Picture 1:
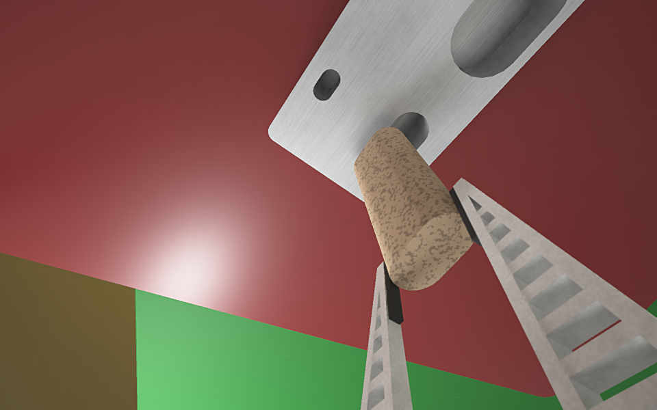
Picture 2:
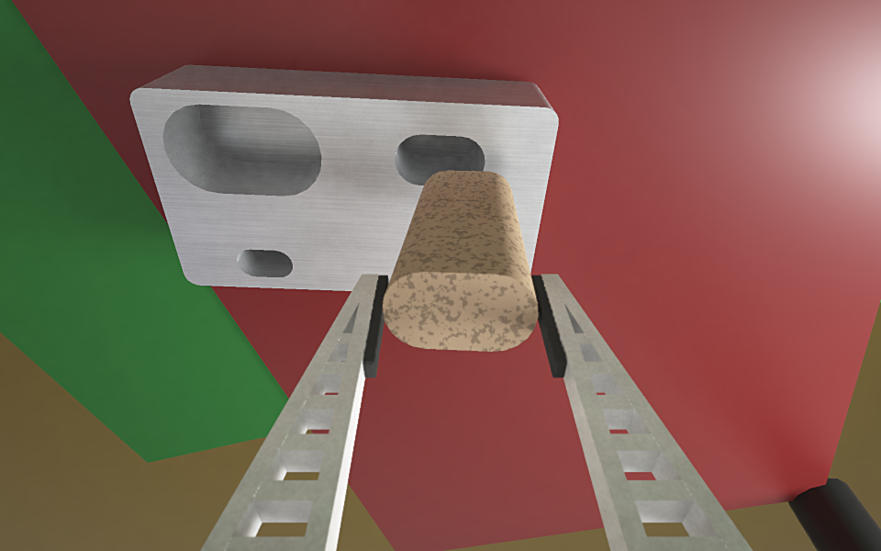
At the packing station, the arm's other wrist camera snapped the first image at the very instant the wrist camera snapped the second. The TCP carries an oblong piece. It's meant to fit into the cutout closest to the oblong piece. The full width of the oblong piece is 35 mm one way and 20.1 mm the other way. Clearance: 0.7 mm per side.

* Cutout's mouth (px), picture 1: (401, 140)
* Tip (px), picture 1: (379, 155)
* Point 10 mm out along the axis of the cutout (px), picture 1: (403, 146)
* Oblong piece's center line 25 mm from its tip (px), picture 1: (389, 175)
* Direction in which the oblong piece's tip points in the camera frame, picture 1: [-0.08, -0.50, 0.86]
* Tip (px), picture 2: (466, 196)
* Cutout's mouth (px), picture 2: (439, 161)
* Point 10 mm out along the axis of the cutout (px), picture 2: (439, 171)
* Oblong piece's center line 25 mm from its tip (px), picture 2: (465, 218)
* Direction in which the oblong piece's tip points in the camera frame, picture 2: [0.07, -0.44, 0.89]
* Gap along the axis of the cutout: 13.9 mm
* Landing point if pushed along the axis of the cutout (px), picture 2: (465, 181)
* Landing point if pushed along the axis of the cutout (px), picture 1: (378, 147)
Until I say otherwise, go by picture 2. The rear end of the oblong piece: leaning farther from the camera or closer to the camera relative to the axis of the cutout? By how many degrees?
9° closer
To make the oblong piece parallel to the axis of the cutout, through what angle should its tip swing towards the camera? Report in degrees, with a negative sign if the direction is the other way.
+9
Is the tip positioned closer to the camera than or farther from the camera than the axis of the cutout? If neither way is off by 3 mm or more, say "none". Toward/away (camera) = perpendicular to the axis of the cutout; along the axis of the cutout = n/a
Farther
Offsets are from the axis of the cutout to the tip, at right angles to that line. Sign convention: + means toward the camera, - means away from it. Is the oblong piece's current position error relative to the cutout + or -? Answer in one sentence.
The error is -.
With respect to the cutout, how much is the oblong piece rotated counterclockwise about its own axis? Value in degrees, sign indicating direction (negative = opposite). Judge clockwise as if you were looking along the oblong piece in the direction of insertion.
+3
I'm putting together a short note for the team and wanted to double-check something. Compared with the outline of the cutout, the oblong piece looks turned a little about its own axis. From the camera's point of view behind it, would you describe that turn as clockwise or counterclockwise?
Counterclockwise
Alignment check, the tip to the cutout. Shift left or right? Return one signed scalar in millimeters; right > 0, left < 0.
-9.9
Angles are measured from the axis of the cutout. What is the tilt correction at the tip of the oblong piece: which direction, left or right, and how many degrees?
Left, 3°
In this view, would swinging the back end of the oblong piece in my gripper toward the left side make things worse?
Yes
